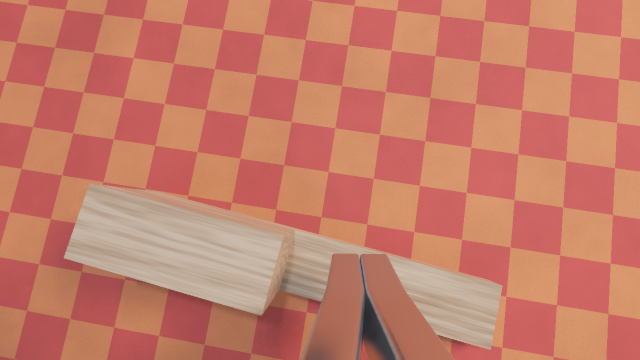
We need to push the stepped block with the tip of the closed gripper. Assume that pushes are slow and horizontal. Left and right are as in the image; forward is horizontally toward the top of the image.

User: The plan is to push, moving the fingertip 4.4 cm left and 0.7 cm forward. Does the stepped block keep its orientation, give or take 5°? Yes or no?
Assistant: Yes

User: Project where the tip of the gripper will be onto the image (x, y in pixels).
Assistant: (238, 260)

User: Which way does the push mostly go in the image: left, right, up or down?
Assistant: left

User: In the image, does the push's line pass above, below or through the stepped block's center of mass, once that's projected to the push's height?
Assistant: Through it

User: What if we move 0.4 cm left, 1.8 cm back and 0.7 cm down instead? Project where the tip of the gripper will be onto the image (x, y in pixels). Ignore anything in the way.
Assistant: (347, 325)

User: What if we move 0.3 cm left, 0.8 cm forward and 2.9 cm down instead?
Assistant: (346, 248)

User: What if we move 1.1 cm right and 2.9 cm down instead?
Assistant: (375, 265)

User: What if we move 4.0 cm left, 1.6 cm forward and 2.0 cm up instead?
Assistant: (232, 240)
